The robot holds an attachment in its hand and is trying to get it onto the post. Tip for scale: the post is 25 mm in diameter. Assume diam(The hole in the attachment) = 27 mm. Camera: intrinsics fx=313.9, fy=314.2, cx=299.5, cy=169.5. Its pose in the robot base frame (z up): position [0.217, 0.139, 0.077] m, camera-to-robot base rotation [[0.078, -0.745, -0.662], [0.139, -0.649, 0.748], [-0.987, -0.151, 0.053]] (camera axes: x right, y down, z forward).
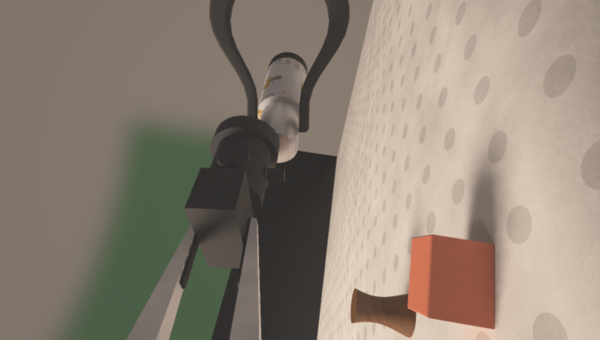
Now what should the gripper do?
Tilt the attachment's tail end 3° towards the camera, pivoting on its leading end. Shift the attachment 16.1 mm right and 1.0 mm away from the camera. Then slide it straight on.
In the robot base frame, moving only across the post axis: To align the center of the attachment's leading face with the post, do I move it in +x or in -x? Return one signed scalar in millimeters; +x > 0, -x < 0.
-3.7
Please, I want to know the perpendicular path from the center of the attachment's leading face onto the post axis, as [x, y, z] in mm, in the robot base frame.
[-3.7, 1.6, -15.6]
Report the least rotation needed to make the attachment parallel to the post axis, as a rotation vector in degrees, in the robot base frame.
[1, 0, 3]
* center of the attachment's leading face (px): (247, 142)
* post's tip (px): (275, 148)
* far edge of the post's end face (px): (272, 161)
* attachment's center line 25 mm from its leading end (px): (238, 174)
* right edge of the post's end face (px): (293, 152)
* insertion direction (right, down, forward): [0.04, -0.66, 0.75]
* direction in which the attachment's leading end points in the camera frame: [0.05, -0.69, 0.72]
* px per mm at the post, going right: 1.8
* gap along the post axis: 1.7 mm
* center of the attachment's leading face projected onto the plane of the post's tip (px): (248, 140)
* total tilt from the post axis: 3°
